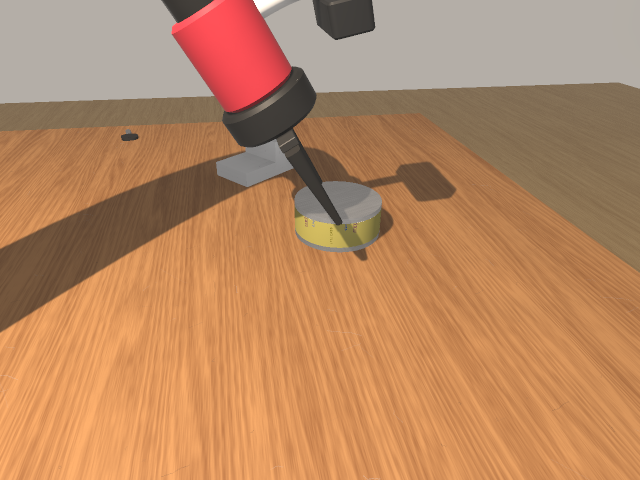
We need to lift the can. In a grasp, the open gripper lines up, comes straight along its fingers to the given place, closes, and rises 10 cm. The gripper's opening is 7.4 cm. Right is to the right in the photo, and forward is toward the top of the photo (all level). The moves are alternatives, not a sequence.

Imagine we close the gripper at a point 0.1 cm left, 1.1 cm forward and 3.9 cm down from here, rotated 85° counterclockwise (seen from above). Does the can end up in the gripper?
No.

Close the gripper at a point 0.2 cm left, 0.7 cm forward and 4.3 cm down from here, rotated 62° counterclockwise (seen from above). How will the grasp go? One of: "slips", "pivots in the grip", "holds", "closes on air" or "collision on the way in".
slips

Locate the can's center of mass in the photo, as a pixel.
(337, 214)

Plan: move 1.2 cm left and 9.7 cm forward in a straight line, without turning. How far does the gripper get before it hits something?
All the way

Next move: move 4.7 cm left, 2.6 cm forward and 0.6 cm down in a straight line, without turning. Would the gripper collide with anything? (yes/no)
no

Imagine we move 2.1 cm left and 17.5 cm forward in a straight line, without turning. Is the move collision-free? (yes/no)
yes
